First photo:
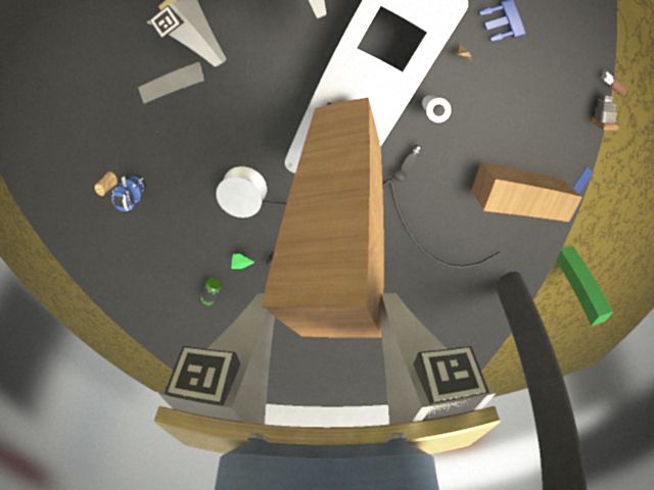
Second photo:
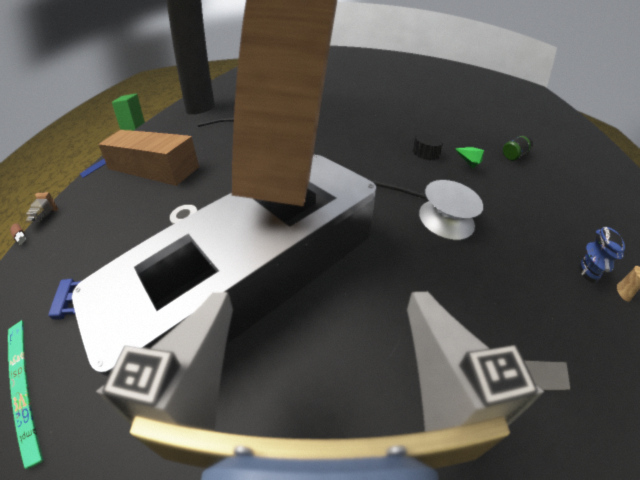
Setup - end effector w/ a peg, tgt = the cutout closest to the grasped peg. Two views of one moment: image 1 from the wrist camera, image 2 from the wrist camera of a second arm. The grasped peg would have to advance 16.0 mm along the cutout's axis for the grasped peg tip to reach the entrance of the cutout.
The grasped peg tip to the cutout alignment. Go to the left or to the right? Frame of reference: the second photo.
Right

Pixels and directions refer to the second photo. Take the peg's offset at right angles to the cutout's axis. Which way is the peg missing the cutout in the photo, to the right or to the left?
It's missing it to the left.

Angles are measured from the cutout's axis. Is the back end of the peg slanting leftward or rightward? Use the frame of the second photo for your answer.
It slants rightward.

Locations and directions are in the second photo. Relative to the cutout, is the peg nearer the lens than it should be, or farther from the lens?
Nearer

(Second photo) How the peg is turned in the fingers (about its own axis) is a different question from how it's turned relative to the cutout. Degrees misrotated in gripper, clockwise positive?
-18°

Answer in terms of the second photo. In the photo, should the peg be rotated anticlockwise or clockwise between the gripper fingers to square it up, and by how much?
It should be rotated 18° clockwise between the fingers.

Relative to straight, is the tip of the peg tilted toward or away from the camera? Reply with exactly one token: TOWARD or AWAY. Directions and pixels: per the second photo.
TOWARD

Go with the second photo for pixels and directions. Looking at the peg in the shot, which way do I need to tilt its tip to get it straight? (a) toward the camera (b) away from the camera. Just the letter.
b

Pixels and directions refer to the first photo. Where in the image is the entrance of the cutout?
x=340, y=132

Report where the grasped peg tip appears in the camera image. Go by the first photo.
x=348, y=124

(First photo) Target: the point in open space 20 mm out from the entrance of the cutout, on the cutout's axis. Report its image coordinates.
x=340, y=141

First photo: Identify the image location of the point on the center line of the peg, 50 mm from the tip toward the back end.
x=344, y=165

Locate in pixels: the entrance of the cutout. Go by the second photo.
x=293, y=197

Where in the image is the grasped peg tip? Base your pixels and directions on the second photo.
x=273, y=186

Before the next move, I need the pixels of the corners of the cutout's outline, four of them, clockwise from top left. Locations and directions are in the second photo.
x=251, y=197, x=297, y=174, x=337, y=198, x=289, y=227

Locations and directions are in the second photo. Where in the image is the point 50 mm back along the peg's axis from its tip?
x=282, y=103

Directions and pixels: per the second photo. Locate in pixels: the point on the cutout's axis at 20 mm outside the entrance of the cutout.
x=291, y=171

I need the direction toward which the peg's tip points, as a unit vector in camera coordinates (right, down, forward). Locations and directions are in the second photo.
[-0.14, 0.82, 0.55]

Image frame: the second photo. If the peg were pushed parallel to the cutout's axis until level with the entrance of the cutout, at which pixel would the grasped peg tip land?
x=276, y=206

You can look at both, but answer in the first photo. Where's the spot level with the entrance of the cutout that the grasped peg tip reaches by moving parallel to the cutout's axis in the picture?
x=348, y=118

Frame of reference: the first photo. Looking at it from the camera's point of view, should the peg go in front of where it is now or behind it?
behind
